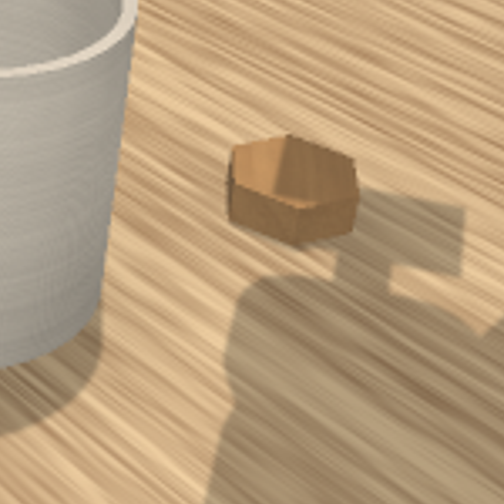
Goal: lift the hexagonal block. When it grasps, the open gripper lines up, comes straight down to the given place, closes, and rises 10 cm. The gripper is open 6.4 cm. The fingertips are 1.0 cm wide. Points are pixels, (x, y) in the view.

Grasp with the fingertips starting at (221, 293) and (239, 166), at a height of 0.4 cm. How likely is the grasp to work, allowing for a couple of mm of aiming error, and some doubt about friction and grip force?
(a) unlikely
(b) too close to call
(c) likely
a
